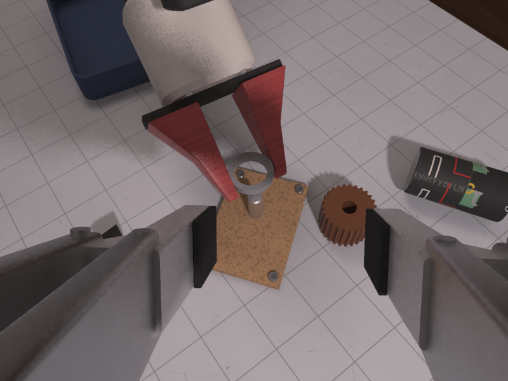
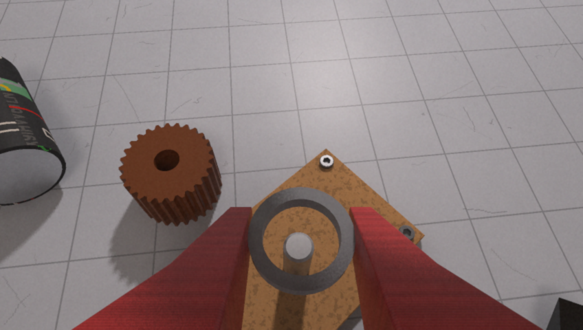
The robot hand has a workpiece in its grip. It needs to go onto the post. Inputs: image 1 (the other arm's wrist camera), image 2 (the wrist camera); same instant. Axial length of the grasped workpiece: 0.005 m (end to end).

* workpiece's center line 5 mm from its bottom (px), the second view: (301, 235)
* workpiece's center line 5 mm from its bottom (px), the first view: (250, 170)
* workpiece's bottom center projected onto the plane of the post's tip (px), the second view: (298, 260)
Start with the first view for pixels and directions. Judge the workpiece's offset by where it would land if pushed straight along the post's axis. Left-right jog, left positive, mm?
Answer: -2.1 mm
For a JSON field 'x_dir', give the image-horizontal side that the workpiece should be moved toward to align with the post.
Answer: right
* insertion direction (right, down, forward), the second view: [-0.02, 0.51, 0.86]
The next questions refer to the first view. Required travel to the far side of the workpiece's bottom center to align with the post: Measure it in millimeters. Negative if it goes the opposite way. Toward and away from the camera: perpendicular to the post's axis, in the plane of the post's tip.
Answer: -4.2
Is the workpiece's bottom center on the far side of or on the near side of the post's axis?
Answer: far side
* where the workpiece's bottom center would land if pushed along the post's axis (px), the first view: (251, 190)
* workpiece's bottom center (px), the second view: (300, 241)
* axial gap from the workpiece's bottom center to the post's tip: 18.5 mm
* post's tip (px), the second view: (298, 246)
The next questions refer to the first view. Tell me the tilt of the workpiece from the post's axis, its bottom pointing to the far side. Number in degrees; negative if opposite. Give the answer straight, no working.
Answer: 0
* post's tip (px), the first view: (255, 196)
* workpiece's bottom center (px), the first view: (250, 175)
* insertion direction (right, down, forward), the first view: [0.03, 0.51, 0.86]
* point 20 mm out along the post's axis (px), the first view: (254, 179)
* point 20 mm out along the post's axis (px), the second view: (301, 223)
